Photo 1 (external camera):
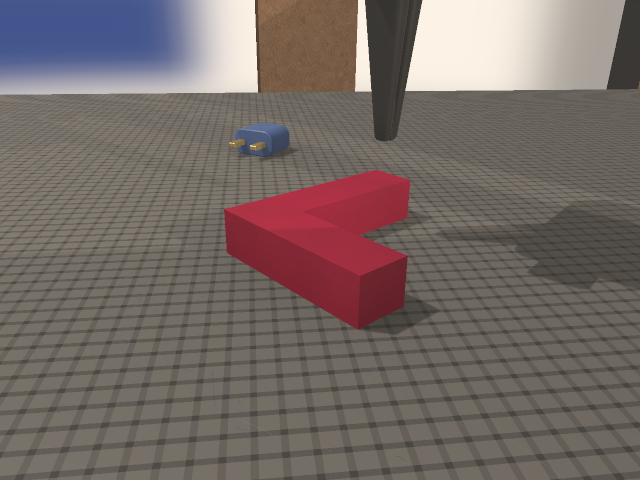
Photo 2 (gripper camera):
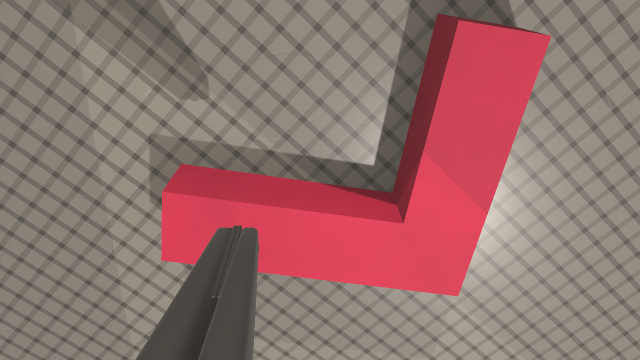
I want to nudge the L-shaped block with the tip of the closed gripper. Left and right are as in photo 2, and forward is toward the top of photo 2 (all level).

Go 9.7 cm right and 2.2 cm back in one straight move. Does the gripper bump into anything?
No.
